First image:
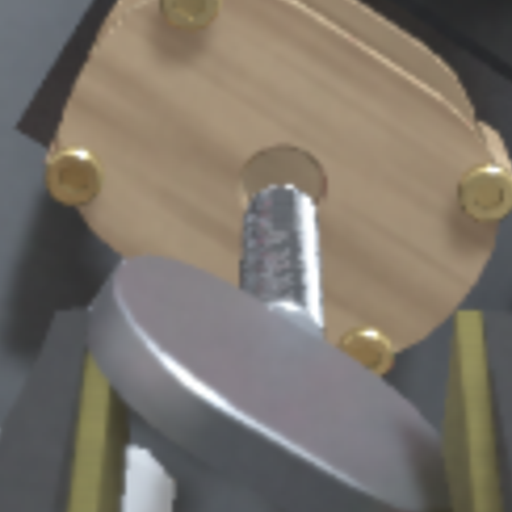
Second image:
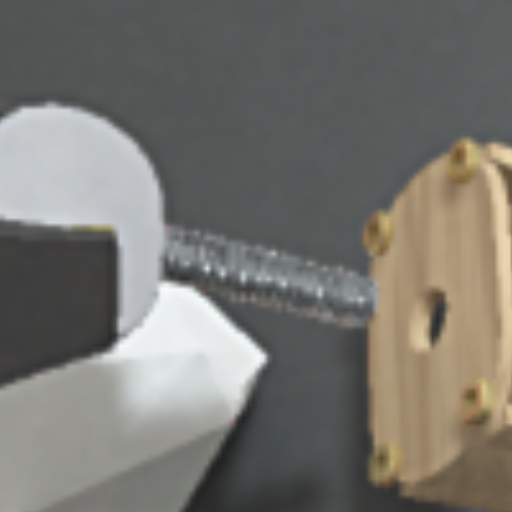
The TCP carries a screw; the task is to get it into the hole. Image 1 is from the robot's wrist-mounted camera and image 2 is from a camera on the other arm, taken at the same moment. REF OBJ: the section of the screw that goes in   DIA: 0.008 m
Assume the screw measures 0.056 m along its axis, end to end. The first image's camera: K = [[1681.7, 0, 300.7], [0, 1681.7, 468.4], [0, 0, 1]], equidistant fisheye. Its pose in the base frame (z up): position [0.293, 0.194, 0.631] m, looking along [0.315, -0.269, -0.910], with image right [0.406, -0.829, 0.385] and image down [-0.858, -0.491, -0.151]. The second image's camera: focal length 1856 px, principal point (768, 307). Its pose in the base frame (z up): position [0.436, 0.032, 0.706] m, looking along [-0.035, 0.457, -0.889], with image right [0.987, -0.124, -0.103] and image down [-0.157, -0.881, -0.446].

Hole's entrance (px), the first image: (282, 188)
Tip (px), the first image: (280, 219)
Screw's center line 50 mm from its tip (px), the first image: (279, 436)
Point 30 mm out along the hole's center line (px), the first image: (281, 290)
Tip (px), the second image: (366, 303)
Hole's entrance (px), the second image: (428, 319)
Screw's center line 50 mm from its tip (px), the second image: (17, 216)
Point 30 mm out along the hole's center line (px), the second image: (239, 272)
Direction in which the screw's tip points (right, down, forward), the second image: [0.75, 0.22, 0.63]
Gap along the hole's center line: 10.3 mm
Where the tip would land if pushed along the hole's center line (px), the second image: (427, 318)
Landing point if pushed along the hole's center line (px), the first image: (281, 188)

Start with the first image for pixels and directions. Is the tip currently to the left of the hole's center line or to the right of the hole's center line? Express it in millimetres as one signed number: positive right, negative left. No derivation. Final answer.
-0.2
